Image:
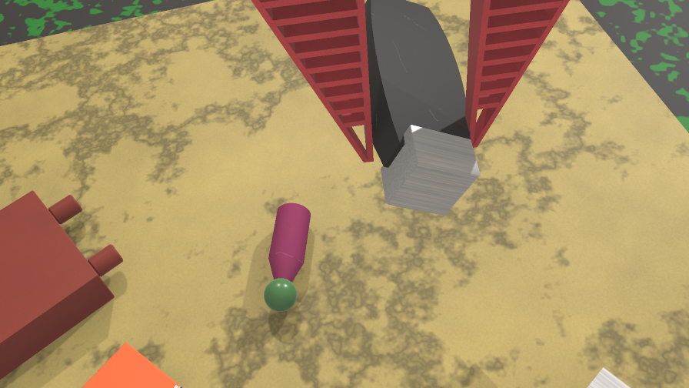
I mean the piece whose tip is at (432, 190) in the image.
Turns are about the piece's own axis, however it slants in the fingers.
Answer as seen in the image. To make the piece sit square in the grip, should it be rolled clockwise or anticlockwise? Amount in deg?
anticlockwise, 26.6°
